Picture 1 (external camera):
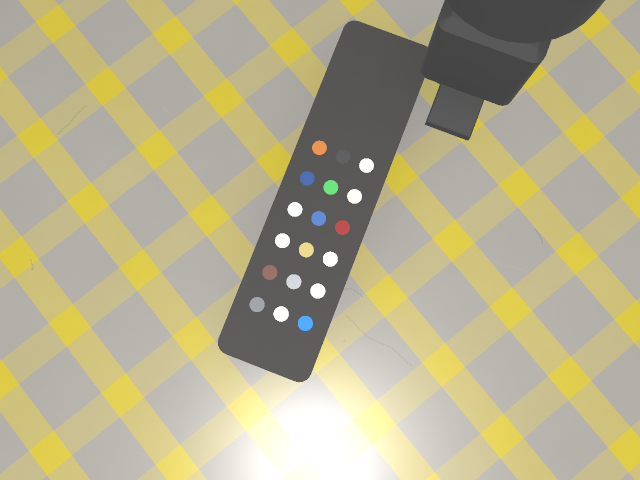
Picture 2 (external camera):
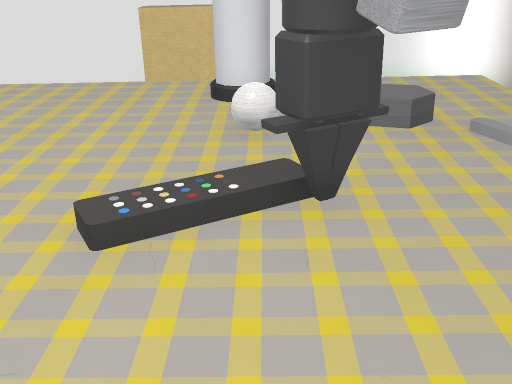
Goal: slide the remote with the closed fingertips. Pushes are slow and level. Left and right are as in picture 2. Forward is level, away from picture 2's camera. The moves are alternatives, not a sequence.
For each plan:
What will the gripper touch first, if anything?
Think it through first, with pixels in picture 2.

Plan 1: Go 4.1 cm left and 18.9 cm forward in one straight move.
Path of the gripper's tip: [324, 198] to [265, 129]
Height above the table: 0.5 cm to 0.5 cm
After 1.3 cm, a finger hits the remote at [305, 176].
Answer: The remote

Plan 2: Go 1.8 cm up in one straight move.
Path of the gripper's tip: [324, 198] to [325, 175]
Height above the table: 0.5 cm to 2.3 cm
Nothing is in the way.
Answer: Nothing

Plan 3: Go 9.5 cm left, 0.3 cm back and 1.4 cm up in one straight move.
Path of the gripper's tip: [324, 198] to [193, 185]
Height above the table: 0.5 cm to 1.9 cm
After 2.8 cm, a finger hits the remote at [292, 179].
Answer: The remote
